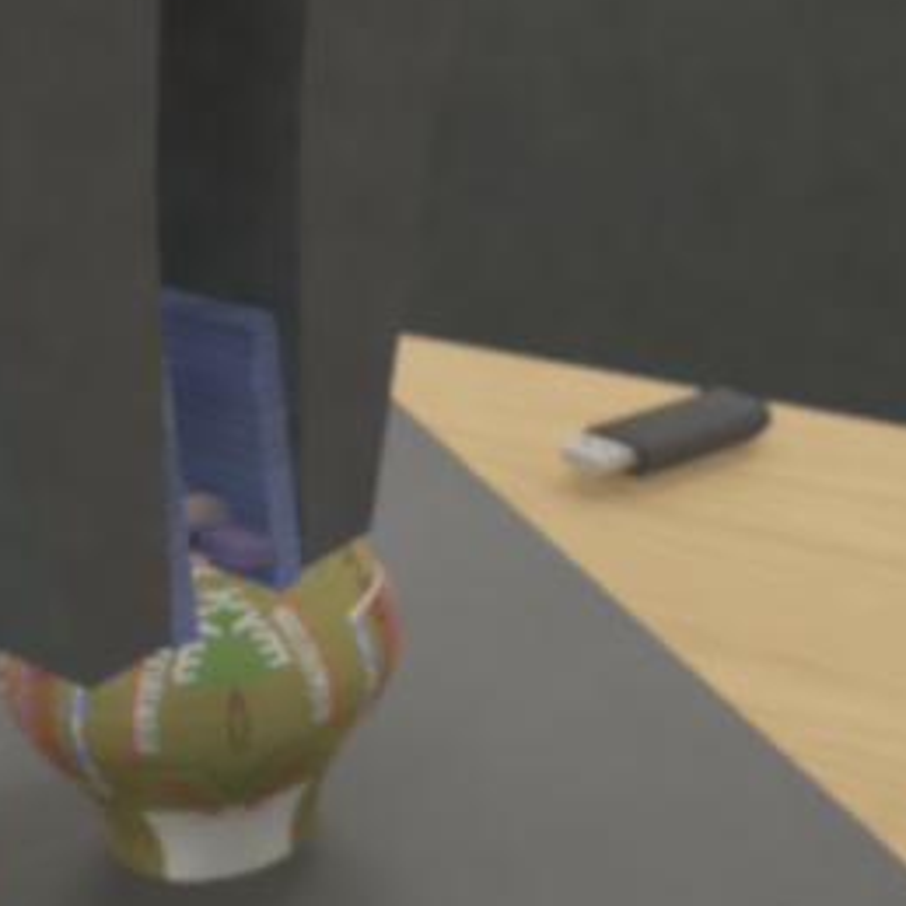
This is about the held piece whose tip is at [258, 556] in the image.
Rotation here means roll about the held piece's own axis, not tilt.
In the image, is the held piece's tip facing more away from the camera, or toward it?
toward

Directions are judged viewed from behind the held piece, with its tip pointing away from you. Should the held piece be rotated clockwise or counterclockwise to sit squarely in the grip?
clockwise

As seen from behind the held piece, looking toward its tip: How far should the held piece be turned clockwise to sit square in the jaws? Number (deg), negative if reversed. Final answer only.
+17

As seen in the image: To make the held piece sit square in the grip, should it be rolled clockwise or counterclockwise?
counterclockwise

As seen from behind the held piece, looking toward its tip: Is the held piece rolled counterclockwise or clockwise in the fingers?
counterclockwise
